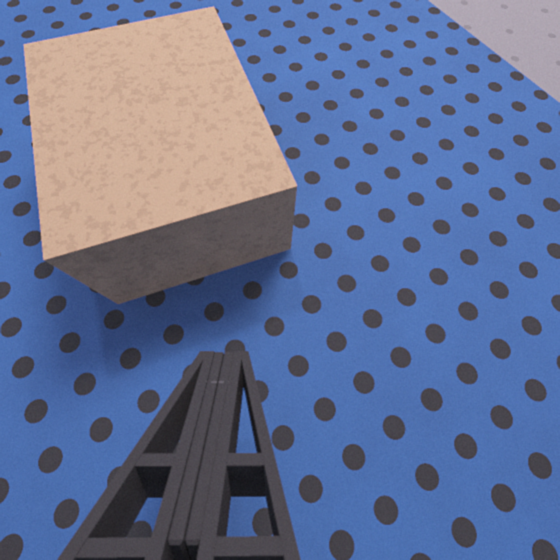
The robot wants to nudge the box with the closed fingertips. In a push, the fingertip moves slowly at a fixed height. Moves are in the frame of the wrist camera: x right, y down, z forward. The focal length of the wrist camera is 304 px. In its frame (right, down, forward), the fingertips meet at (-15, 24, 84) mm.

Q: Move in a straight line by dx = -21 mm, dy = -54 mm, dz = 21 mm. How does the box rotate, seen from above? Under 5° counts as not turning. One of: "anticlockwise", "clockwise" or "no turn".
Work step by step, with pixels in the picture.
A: The push goes from (225, 365) to (175, 192).
In the picture, it goes mostly up.
The center of mass is at (166, 153). Projected to the push's height, it's at (157, 133).
The push's line passes through the center of mass.
Pushing up, through the center of mass, slides it with almost no turn.
Answer: no turn

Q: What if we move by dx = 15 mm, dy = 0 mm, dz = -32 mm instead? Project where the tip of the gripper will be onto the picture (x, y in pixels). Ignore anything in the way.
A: (279, 419)

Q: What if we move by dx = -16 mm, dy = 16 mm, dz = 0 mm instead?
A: (167, 423)
